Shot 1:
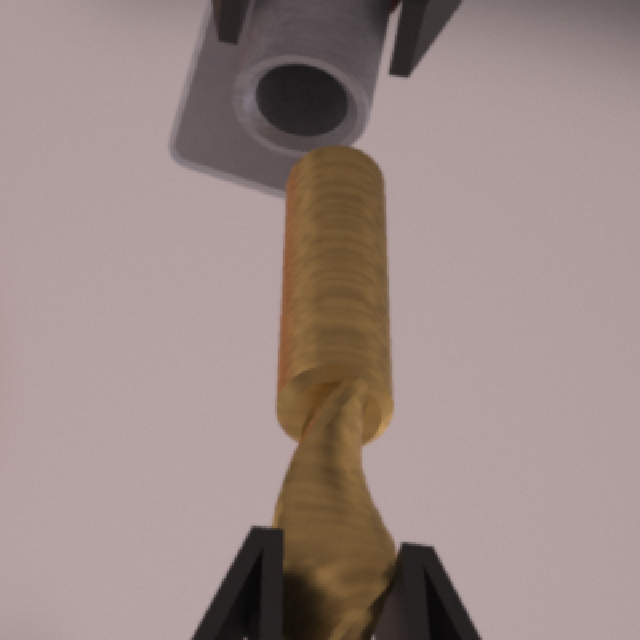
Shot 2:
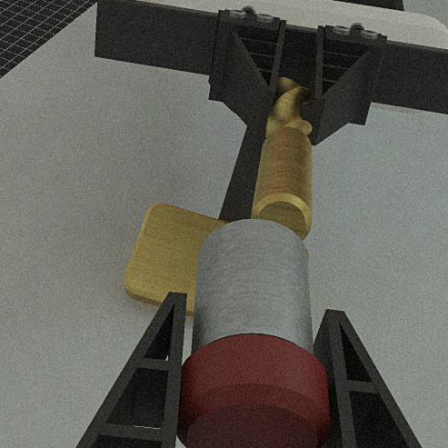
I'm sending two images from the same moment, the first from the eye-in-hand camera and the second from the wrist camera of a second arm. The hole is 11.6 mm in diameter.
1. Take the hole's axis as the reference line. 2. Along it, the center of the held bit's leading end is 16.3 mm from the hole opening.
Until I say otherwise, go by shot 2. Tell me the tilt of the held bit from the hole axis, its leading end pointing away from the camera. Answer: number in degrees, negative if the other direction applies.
-17
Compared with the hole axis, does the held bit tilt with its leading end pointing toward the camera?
Yes
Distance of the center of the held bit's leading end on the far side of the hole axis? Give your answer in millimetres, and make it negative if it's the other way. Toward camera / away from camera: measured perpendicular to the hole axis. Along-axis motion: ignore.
7
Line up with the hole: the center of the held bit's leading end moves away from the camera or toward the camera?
Toward
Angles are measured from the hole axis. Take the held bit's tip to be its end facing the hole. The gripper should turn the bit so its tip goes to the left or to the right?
So the tip goes to the right.
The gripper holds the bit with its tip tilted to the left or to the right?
The tip is tilted to the left.
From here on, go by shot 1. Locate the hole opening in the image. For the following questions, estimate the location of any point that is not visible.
x=299, y=109
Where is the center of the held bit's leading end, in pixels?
x=335, y=183
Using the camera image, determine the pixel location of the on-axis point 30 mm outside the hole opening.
x=255, y=303
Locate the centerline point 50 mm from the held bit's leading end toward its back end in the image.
x=333, y=501
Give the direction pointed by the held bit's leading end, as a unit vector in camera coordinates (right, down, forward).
[0.06, -0.76, 0.65]
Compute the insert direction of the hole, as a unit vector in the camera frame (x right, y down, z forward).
[0.19, -0.88, 0.42]
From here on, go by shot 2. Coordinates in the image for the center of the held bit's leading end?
x=280, y=224
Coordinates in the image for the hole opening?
x=252, y=258
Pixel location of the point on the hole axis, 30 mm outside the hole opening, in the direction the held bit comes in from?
x=252, y=145
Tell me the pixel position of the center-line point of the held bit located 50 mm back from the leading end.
x=288, y=134
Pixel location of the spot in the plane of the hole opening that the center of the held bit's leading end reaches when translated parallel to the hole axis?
x=283, y=290
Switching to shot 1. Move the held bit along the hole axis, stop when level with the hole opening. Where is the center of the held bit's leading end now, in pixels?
x=357, y=79
